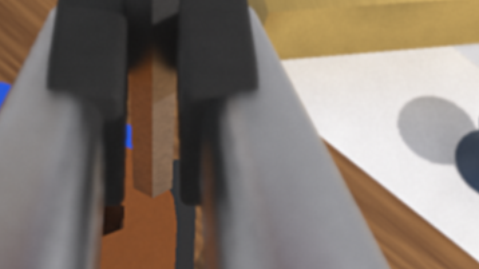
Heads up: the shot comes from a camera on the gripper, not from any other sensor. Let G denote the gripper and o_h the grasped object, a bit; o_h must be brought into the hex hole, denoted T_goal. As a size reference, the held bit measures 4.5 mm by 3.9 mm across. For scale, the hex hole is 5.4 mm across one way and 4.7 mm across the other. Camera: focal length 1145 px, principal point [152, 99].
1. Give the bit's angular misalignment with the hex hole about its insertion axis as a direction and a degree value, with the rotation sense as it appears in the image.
anticlockwise 3.5 deg

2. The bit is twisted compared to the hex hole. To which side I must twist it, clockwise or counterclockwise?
Clockwise

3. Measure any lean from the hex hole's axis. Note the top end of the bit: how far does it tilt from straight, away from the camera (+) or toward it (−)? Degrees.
-8.6°

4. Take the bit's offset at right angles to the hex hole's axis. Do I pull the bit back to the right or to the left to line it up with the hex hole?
left

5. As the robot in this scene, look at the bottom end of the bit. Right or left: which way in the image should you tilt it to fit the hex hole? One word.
left

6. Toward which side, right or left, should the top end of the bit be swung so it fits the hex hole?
right
